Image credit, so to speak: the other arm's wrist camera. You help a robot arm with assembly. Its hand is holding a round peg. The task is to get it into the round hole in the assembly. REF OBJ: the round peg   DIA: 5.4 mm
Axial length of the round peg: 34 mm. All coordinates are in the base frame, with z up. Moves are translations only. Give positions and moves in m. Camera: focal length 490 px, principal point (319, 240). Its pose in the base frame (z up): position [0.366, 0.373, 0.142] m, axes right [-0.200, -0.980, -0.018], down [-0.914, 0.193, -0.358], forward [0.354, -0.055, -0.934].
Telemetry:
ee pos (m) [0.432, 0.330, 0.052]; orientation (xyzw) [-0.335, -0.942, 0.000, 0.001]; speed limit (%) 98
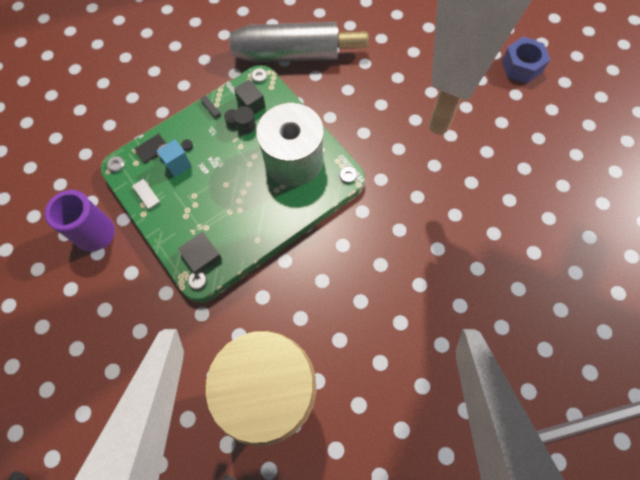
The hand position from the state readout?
[0.432, 0.330, 0.052]
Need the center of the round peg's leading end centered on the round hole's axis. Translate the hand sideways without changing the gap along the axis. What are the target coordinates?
[0.447, 0.368, 0.052]
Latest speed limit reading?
98%
